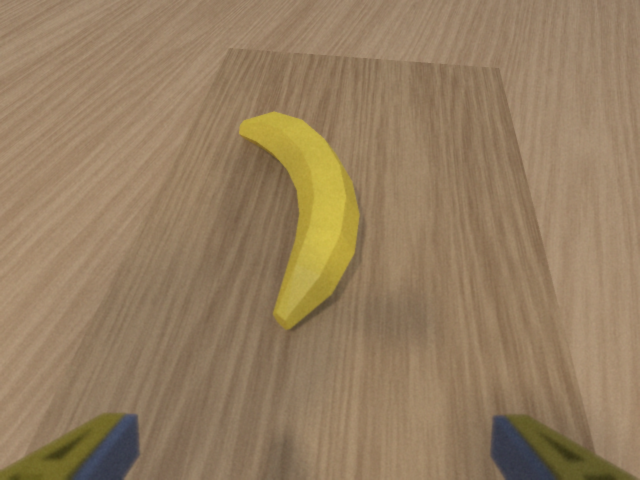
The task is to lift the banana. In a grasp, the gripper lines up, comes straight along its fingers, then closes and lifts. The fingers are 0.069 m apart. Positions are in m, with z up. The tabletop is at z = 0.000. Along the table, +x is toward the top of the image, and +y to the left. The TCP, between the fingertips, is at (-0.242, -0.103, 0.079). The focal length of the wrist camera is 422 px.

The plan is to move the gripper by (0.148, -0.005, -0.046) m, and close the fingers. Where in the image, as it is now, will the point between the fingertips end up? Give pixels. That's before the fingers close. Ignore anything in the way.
(326, 137)

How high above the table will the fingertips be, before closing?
0.033 m

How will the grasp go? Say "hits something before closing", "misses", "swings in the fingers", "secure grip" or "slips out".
misses
